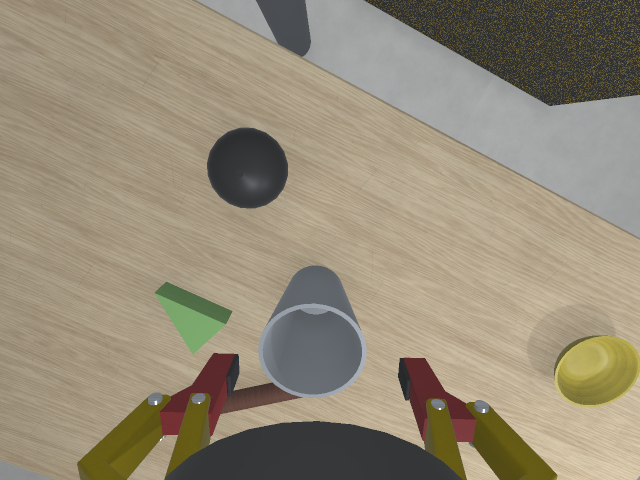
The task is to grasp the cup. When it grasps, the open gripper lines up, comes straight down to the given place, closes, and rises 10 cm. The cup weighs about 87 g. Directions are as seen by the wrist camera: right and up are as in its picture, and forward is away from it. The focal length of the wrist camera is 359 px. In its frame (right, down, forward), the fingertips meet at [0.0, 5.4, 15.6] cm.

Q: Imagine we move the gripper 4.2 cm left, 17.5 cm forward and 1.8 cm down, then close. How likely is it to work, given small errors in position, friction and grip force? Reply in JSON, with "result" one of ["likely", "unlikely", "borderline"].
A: {"result": "likely"}

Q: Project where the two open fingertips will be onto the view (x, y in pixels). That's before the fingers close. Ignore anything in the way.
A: [236, 317] and [311, 319]
